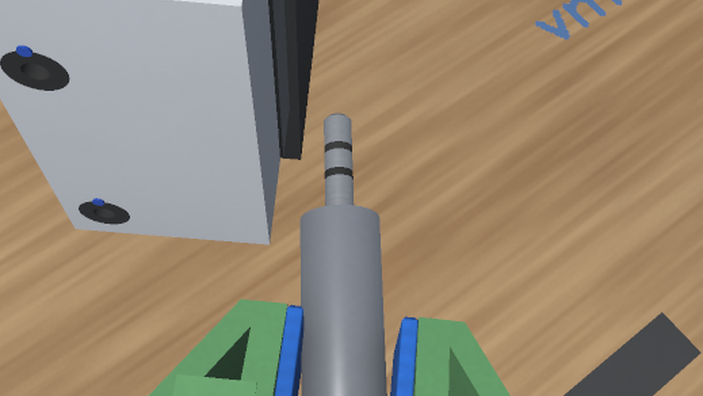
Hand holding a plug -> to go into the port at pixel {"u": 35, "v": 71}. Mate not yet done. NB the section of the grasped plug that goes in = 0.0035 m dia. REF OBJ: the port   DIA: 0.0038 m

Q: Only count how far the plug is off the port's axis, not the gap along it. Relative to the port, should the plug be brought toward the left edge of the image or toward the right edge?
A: It should be brought toward the left edge.
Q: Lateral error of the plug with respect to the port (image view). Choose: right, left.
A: Right
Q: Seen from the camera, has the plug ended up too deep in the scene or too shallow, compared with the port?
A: Too shallow
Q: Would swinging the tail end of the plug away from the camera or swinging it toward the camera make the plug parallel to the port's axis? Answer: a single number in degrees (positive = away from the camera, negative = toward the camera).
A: -3
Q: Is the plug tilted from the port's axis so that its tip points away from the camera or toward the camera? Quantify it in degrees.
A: 3 degrees toward
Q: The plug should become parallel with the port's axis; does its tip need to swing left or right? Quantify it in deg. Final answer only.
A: 7 degrees right
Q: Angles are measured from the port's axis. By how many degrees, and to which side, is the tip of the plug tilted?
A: 7° to the left
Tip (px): (337, 117)
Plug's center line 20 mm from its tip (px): (341, 266)
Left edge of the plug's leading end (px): (328, 116)
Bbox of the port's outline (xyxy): [20, 62, 49, 79]
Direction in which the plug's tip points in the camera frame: [-0.04, -0.94, 0.35]
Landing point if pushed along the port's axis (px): (341, 73)
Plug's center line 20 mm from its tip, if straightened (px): (323, 261)
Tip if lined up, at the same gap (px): (23, 113)
